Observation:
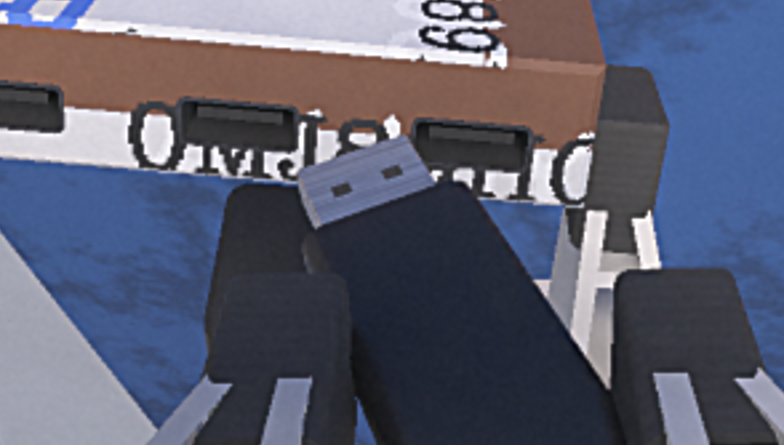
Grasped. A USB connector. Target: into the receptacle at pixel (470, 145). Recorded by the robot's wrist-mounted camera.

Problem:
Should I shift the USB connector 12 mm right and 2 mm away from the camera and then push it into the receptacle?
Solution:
No. Tilt the USB connector's back end 22° left, pivoting on its leading end. Roll it 14° clockwise, as seen from its back end. Then make that move, and guide it straight in.
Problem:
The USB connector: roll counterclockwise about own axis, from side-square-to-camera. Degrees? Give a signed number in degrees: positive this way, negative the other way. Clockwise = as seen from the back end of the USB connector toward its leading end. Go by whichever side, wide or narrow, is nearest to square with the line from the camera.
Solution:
-13
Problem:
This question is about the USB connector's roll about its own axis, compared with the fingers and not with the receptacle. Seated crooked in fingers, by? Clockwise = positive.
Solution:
-7°
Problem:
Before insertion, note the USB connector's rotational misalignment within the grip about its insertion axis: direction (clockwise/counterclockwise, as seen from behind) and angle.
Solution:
Counterclockwise, 7°
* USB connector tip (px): x=354, y=168
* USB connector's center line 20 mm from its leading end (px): x=419, y=288
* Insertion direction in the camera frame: [0.01, -0.40, 0.92]
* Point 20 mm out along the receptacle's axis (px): x=471, y=252
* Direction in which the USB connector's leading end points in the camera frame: [-0.36, -0.41, 0.84]
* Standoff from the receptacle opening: 10 mm
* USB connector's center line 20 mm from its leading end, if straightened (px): x=333, y=290
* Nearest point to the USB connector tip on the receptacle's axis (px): x=471, y=193
